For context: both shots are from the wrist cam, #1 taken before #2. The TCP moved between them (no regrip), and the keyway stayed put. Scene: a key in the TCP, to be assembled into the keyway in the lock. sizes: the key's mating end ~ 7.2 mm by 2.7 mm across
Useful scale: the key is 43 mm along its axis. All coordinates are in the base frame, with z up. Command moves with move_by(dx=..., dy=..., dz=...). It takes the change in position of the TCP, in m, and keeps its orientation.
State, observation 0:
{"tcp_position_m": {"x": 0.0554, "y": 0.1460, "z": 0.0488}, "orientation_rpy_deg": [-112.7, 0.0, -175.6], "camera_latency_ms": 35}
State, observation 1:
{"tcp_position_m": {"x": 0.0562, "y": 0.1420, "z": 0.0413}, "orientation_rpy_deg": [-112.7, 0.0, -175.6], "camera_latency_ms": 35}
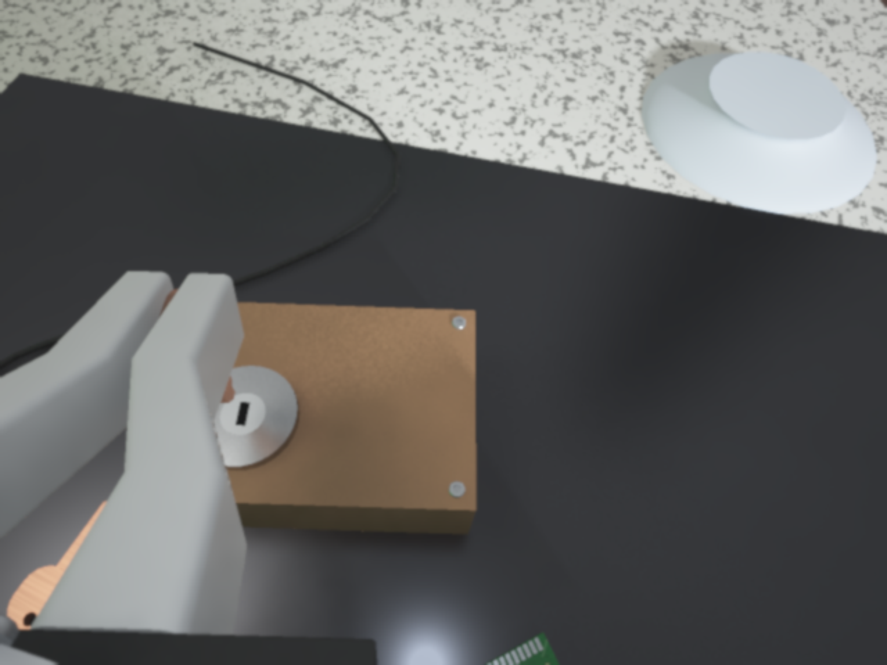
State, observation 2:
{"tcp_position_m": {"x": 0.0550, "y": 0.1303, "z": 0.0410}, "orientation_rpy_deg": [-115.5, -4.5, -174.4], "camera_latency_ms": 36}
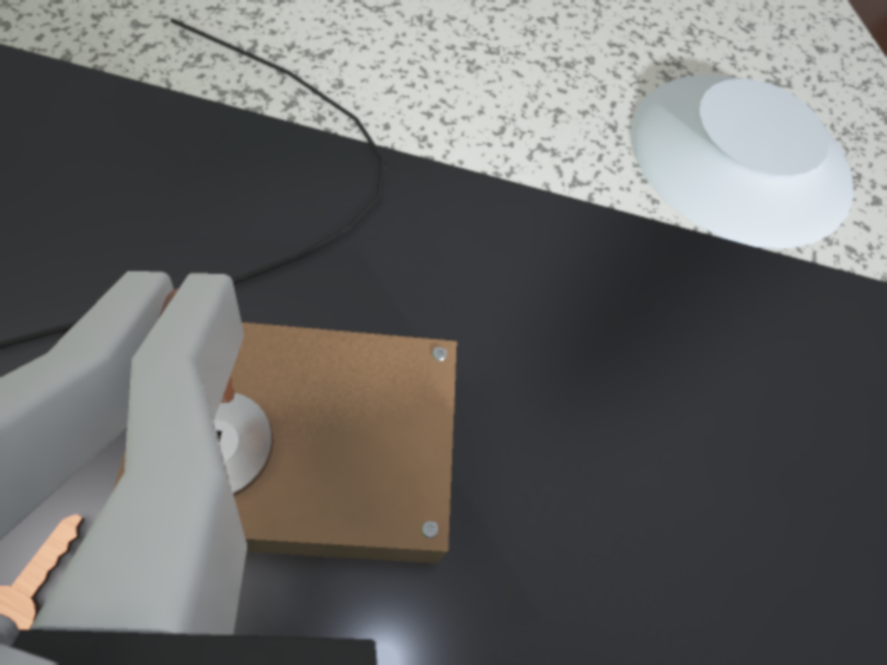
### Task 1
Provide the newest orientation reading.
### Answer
[-115.5, -4.5, -174.4]
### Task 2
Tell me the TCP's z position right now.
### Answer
0.0410 m
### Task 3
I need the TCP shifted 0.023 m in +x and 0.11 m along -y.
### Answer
move_by(dx=0.0230, dy=-0.1100, dz=0.0000)
